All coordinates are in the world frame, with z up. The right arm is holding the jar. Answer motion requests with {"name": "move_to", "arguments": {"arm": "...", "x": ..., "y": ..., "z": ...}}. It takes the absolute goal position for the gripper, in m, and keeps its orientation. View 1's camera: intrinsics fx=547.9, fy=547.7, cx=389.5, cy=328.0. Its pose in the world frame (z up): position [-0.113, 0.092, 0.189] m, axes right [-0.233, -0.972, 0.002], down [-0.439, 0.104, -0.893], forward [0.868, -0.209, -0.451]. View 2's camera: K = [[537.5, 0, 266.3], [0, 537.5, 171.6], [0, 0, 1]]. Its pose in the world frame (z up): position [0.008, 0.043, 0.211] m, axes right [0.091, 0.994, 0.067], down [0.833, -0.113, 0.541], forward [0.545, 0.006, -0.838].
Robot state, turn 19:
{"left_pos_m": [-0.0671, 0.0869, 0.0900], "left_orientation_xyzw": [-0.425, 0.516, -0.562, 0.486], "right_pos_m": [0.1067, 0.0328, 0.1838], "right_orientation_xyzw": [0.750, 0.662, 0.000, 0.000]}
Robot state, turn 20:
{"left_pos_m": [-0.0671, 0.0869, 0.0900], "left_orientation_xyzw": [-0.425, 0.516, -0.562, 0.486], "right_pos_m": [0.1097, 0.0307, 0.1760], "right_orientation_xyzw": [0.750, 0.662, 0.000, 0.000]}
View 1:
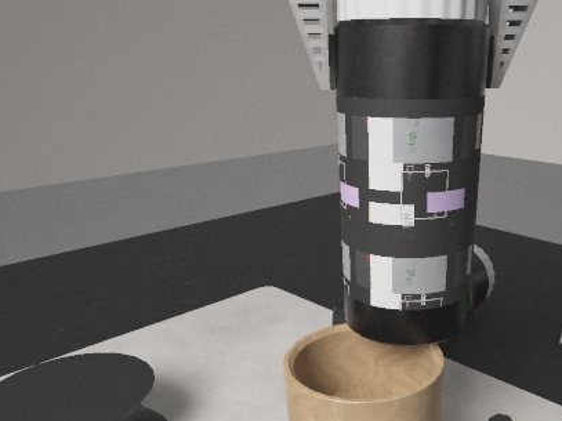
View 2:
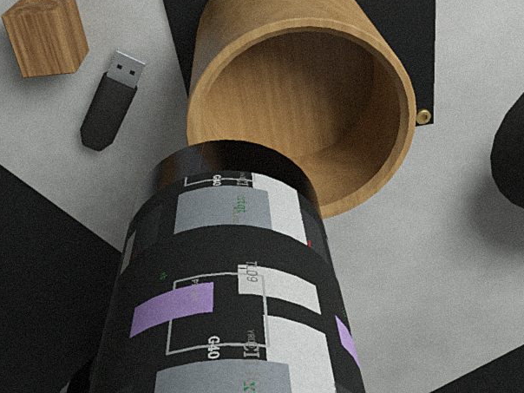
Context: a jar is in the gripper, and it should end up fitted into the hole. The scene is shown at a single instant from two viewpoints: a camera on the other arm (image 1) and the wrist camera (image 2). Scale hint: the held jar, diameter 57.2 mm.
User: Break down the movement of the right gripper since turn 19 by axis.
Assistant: [0.0030, -0.0021, -0.0078]
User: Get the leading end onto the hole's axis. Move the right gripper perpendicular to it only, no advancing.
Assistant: {"name": "move_to", "arguments": {"arm": "right", "x": 0.0846, "y": 0.0559, "z": 0.1760}}
